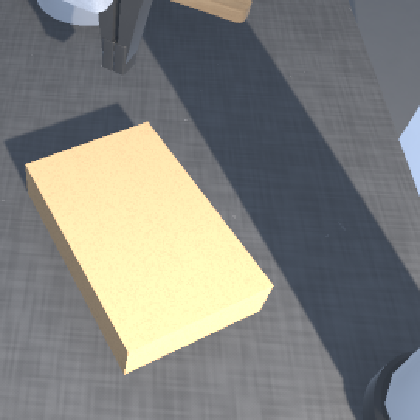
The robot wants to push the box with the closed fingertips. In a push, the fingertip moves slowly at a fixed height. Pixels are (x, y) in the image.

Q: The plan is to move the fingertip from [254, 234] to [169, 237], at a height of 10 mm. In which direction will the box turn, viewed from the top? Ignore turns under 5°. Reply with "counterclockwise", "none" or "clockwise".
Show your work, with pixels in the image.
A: In the image, it goes mostly left.
The center of mass is at [137, 234]. Projected to the push's height, it's at [136, 239].
The push's line passes through the center of mass.
Pushing left, through the center of mass, slides it with almost no turn.
Answer: none
